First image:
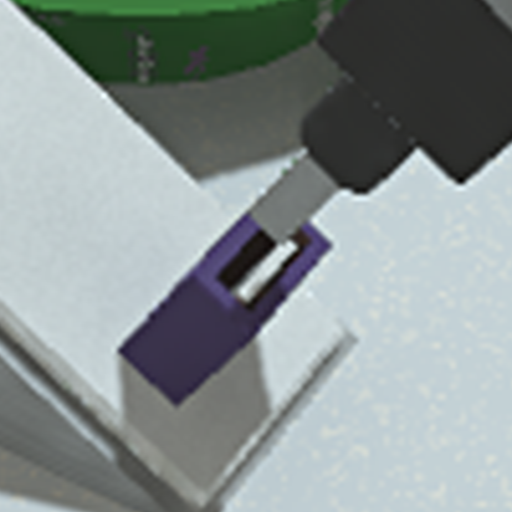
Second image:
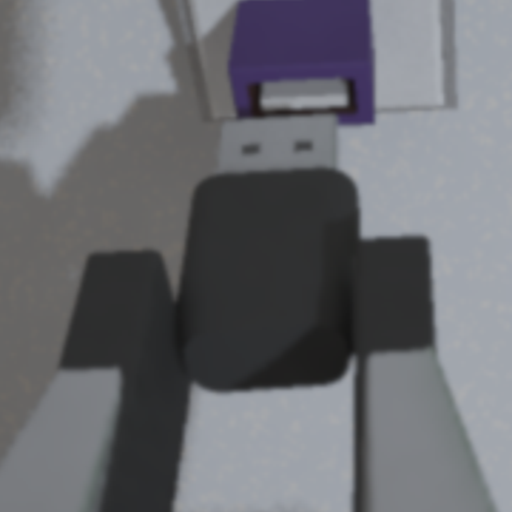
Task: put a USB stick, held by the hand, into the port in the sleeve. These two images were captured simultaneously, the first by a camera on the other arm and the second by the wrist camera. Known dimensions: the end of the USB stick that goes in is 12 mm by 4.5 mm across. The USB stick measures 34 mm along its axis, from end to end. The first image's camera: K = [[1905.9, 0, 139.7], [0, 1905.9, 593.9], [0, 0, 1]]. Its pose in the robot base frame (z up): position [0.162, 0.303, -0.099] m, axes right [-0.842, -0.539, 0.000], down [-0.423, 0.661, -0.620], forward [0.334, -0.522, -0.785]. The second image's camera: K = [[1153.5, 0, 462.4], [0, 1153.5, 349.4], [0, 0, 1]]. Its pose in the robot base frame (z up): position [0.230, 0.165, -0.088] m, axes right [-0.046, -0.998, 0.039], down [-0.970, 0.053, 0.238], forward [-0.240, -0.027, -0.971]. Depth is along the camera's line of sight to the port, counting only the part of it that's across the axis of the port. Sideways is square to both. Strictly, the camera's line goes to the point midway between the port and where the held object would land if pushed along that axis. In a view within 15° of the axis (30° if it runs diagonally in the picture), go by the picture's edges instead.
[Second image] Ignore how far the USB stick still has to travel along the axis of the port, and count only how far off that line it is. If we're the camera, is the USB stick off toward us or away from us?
toward us
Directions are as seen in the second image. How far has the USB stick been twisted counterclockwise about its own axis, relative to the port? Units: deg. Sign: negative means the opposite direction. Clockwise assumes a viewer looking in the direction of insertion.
0
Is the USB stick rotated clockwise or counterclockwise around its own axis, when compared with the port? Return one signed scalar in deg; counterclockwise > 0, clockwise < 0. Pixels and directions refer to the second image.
0
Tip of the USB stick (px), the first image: [294, 194]
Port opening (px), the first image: [264, 258]
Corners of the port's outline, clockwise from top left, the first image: [278, 205], [313, 240], [250, 313], [213, 277]
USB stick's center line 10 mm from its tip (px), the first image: [352, 136]
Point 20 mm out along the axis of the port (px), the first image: [375, 152]
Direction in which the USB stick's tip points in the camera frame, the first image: [-0.44, 0.33, 0.84]
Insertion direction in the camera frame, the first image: [-0.43, 0.32, 0.84]
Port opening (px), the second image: [303, 99]
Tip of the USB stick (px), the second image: [282, 134]
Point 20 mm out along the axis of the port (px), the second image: [295, 205]
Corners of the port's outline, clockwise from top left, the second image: [245, 83], [355, 77], [358, 114], [252, 120]
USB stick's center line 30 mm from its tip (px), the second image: [269, 328]
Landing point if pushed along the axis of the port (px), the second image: [287, 80]
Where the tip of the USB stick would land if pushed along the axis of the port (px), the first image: [238, 249]
